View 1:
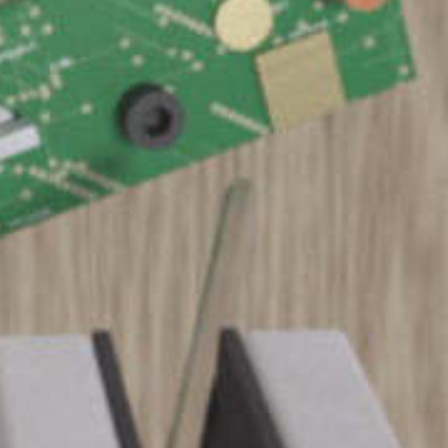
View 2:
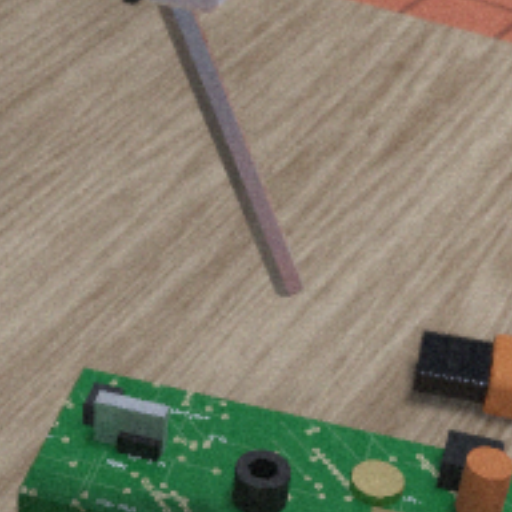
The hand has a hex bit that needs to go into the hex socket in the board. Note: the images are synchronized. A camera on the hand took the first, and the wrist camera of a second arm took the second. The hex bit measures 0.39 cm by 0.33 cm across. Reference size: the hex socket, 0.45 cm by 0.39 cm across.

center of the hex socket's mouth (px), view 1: (156, 121)
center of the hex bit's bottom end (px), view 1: (243, 191)
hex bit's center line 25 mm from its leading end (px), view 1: (220, 296)
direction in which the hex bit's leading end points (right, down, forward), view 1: [0.27, -0.51, 0.82]
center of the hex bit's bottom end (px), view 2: (290, 289)
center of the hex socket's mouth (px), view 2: (263, 468)
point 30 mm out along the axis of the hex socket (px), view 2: (285, 294)
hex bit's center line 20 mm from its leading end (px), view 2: (234, 151)
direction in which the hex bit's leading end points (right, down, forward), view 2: [0.41, 0.78, 0.48]
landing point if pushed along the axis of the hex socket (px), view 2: (267, 470)
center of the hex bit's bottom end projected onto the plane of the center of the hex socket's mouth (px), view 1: (161, 121)

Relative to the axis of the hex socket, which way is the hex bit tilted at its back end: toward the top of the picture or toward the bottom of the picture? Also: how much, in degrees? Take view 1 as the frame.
9.0° down

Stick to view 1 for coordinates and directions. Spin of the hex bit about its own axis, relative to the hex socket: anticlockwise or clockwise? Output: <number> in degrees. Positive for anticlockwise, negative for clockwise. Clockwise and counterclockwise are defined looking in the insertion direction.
-18.1

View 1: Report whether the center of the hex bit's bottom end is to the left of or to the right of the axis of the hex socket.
right

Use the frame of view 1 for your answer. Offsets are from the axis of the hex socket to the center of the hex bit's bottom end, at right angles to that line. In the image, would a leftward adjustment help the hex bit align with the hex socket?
Yes

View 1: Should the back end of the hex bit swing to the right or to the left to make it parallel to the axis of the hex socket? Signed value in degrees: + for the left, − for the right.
-22.9

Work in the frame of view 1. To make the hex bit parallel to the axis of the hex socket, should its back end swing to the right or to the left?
right
